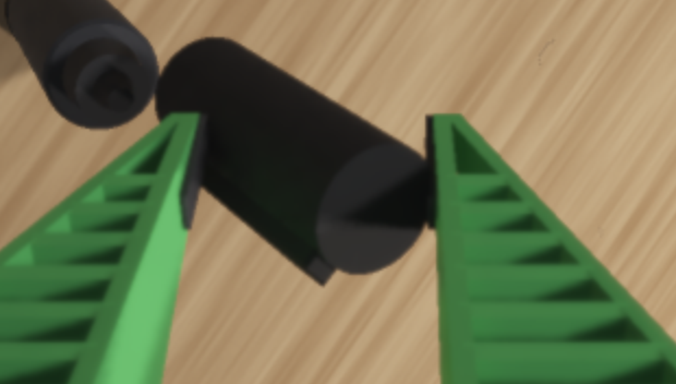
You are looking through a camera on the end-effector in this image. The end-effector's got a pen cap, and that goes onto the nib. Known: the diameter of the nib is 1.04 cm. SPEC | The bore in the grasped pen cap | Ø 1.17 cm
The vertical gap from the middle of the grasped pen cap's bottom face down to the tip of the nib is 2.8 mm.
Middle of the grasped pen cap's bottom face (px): (206, 91)
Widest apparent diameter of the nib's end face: 26 px
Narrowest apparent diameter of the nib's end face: 24 px
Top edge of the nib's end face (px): (120, 88)
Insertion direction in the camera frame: [-0.39, -0.25, 0.89]
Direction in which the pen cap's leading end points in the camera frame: [-0.57, -0.33, 0.75]
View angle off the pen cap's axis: 33.3 deg
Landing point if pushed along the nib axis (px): (201, 85)
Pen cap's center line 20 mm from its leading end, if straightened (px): (252, 134)

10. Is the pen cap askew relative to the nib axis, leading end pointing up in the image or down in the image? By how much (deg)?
6.4 deg up

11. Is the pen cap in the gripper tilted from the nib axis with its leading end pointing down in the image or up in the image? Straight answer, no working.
Up

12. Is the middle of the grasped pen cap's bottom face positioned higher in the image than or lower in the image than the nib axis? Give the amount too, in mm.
0.8 mm higher
